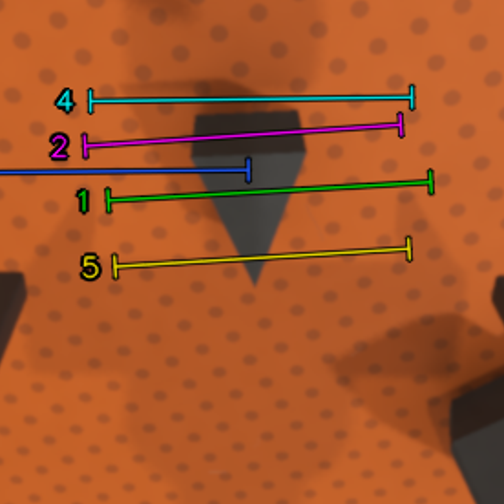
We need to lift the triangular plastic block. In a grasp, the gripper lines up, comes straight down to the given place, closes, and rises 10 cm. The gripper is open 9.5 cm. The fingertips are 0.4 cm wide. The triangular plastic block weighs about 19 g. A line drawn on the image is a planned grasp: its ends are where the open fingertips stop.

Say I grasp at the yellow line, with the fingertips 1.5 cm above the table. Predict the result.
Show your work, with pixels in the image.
Open fingertips: (115, 266) and (409, 248)
Way in: clear.
The fingers overlap it by 1.2 cm from their tips.
Width at the pads: 0.2 cm
Once gripped, the pads press on it about 20° from head-on.
Weight: about 19 g
Center of mass: (249, 177), 2.9 cm horizontally from the middle of where it's gripped
The pads can hold that.
Answer: It's held firmly, and lifts cleanly.
